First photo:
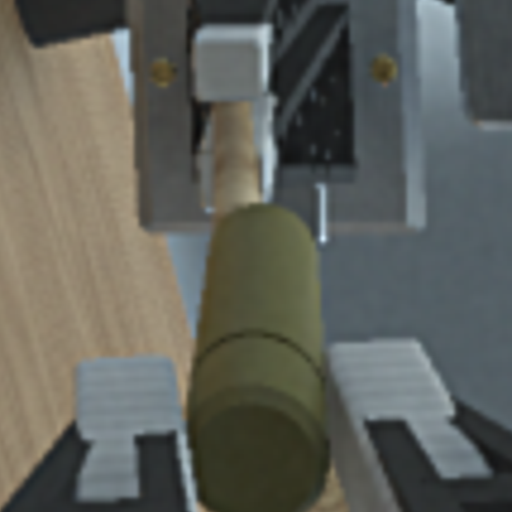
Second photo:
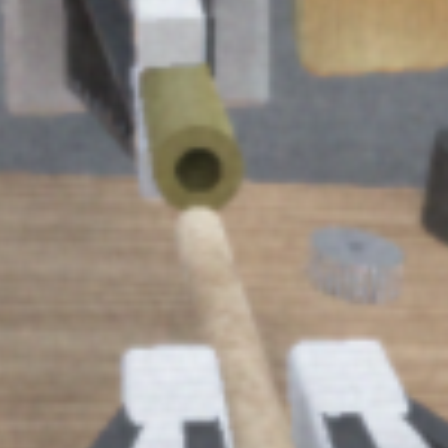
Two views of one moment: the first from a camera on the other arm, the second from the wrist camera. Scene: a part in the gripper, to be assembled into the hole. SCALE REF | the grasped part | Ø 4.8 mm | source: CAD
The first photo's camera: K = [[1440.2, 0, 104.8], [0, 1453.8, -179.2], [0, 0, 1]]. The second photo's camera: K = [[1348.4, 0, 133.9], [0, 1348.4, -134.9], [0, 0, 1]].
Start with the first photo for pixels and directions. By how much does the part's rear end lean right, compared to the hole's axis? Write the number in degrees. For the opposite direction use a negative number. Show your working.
Tip at (238, 230)
30 mm back along its center line: (232, 132)
If it were straight, that would be at (246, 140)
The difference has a component of 14.1 px left
At about 8.56 px/mm, that's 14.1 / 8.56 = 1.6 mm
Its rear end leans asin(1.6 / 30) = 3° that way, so its tip points right
Answer: -3
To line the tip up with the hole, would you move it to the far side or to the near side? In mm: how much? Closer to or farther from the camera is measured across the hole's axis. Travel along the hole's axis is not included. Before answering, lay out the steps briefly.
The first photo: tip at (238, 230), hole at (262, 257)
The second photo: tip at (197, 228), hole at (198, 170)
Let g be the gap along the axis, d the offset away from the first photo's camera, and s the offset to the right in the first photo
s ≈ -2.4 mm
In the first photo it looks 2.3 mm out along the axis: 0.35 g - 0.94 d - 0.02 s = 2.3
In the second photo it looks -1.6 mm across the axis (right is positive): -0.99 d + 0.12 s = -1.6
Solving: g = 10.0 mm, d = 1.3 mm
Answer: Near side, 1.3 mm
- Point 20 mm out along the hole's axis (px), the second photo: (217, 241)
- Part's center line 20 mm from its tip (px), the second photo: (225, 326)
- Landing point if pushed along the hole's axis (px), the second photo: (189, 193)
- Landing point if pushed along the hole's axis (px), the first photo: (234, 269)
